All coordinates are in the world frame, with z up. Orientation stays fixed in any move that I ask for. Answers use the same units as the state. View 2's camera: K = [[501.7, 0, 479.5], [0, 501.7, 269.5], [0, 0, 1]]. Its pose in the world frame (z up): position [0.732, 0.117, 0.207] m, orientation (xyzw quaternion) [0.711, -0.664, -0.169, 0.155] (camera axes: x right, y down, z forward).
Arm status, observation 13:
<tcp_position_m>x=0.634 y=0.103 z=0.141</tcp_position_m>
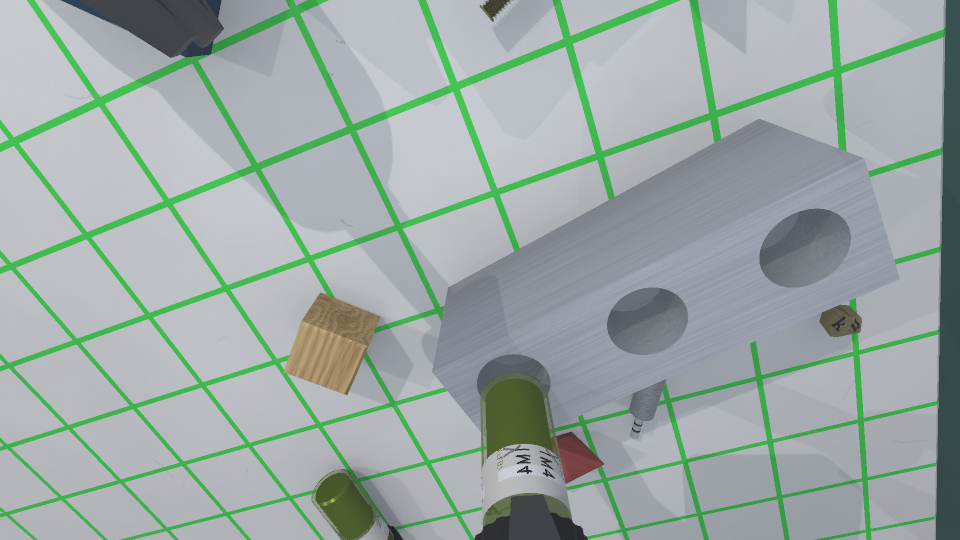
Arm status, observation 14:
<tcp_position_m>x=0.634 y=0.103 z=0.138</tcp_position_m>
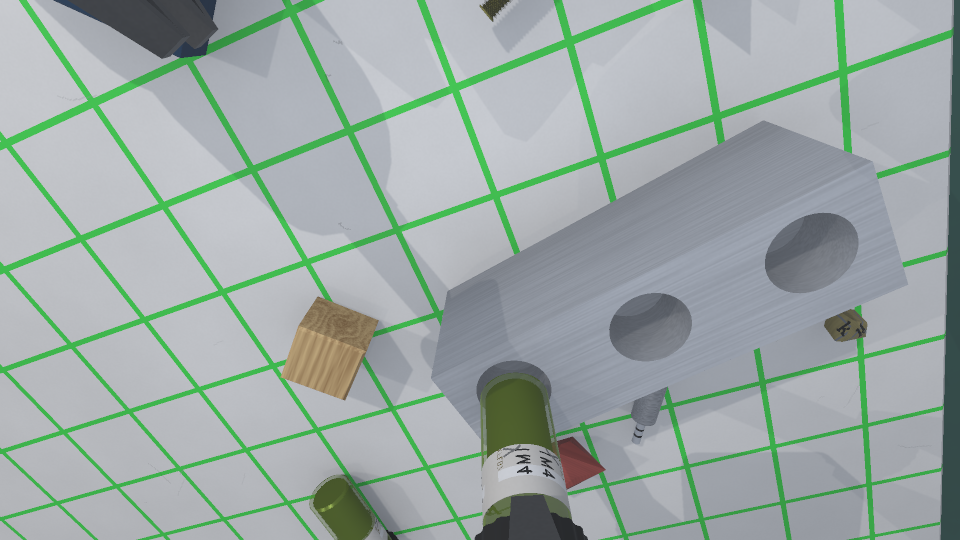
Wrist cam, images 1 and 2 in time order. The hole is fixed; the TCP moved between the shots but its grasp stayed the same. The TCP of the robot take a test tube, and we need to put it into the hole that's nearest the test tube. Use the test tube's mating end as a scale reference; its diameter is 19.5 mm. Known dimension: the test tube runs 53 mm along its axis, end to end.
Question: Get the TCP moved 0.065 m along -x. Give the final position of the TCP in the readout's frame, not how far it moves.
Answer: x=0.569 y=0.103 z=0.138
